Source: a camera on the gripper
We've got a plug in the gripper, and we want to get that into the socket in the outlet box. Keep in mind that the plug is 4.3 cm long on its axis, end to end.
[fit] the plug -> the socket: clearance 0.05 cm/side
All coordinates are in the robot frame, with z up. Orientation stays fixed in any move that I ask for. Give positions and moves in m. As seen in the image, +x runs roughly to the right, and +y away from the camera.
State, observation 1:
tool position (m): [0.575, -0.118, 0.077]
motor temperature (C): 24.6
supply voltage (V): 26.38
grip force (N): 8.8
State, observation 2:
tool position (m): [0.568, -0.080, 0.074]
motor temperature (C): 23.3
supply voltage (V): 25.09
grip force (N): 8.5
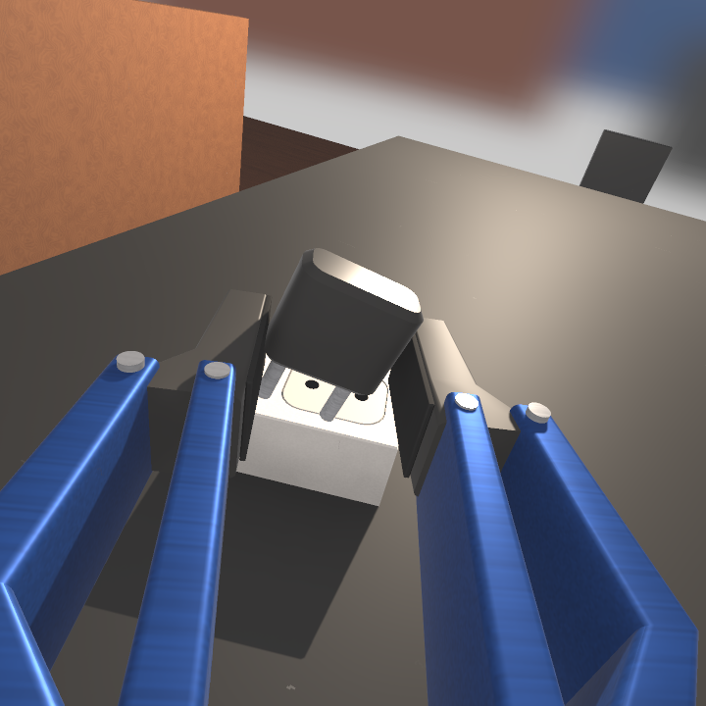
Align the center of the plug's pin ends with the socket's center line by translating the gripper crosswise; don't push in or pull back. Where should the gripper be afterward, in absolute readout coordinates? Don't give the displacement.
[0.582, -0.040, 0.074]
